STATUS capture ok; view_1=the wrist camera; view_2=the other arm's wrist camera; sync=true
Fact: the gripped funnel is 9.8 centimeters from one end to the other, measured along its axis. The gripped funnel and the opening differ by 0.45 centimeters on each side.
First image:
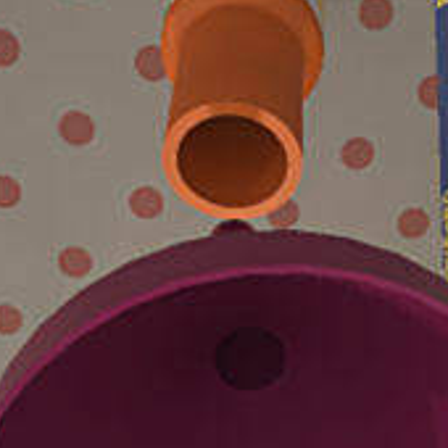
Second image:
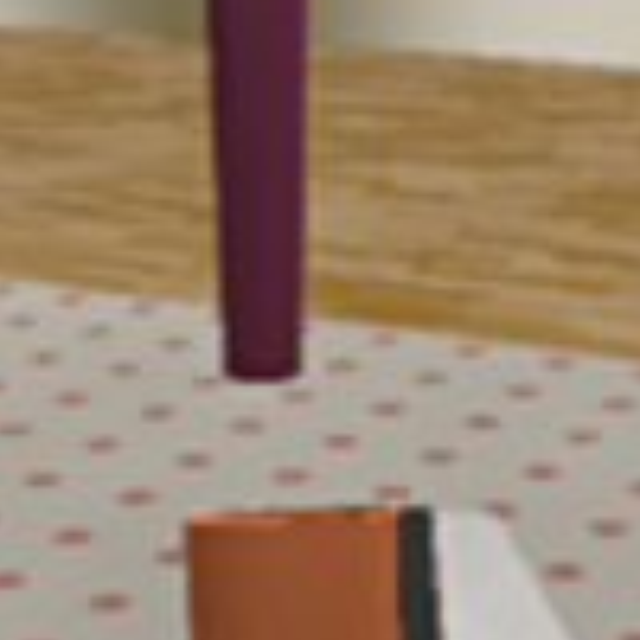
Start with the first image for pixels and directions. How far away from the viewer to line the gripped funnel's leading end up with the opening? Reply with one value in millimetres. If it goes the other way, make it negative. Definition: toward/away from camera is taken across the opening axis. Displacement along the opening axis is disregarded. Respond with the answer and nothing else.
-6.2

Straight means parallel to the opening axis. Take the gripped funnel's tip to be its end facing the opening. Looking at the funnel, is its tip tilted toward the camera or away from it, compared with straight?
away

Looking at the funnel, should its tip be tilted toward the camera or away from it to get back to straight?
toward

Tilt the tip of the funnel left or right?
Right
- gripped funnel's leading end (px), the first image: (234, 243)
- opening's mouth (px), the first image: (232, 163)
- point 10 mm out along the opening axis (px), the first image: (229, 195)
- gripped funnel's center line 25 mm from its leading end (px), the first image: (241, 295)
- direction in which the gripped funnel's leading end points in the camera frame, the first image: [-0.15, -0.45, 0.88]
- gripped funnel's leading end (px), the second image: (263, 370)
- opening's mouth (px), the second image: (299, 513)
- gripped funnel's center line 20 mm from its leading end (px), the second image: (260, 198)
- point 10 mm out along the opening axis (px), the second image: (295, 422)
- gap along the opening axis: 15.9 mm
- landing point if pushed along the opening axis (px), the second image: (269, 511)
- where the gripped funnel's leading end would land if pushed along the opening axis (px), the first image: (238, 191)
